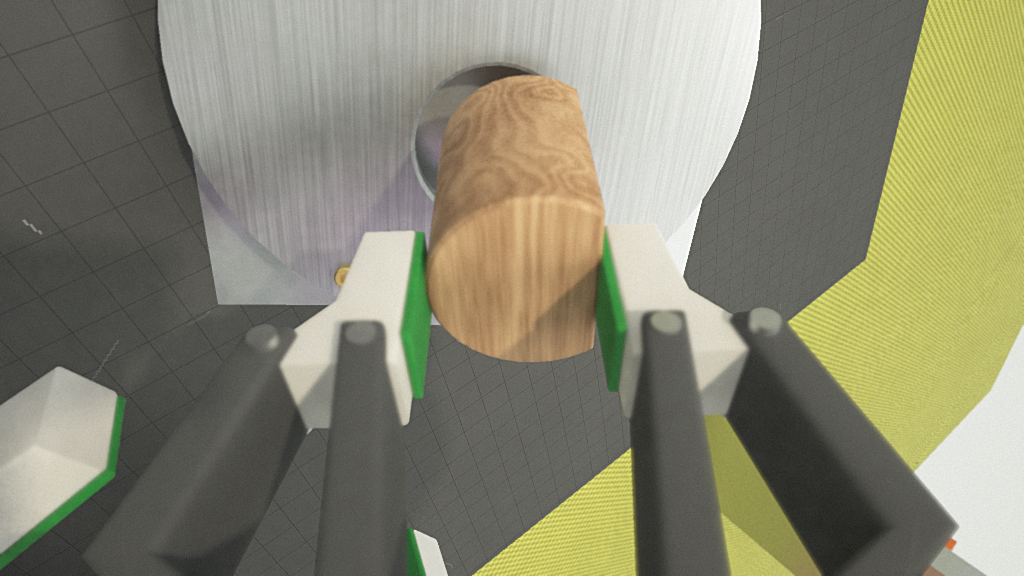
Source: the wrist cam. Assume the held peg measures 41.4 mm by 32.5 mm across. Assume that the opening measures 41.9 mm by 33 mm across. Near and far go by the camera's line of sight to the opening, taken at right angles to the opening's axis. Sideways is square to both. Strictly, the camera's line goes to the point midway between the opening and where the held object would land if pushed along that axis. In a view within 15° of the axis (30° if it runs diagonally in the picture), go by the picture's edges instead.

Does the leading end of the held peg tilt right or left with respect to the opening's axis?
Right
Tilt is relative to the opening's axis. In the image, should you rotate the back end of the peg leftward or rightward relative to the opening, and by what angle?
Rightward, 11°
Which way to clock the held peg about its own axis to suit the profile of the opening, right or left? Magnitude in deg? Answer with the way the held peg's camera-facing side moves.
Right, 7 degrees
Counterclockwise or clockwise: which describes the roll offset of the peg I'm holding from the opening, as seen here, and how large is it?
Counterclockwise, 7°.
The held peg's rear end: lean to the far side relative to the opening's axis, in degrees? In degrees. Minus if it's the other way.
9
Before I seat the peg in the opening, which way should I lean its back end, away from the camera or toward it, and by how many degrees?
Toward the camera, by 9 degrees.
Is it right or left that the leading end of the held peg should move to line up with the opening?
Left
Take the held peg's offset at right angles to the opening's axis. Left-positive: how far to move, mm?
6 mm
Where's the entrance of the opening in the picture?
(495, 149)
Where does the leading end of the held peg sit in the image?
(525, 155)
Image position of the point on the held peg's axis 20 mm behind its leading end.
(529, 202)
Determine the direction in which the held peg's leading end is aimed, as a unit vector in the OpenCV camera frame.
[-0.02, -0.67, 0.74]
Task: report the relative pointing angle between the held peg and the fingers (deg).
0 degrees
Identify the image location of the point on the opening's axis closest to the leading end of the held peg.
(500, 164)
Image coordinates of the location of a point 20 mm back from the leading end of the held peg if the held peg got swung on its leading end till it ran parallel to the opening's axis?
(539, 184)
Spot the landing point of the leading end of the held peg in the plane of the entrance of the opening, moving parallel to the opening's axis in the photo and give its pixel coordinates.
(518, 141)
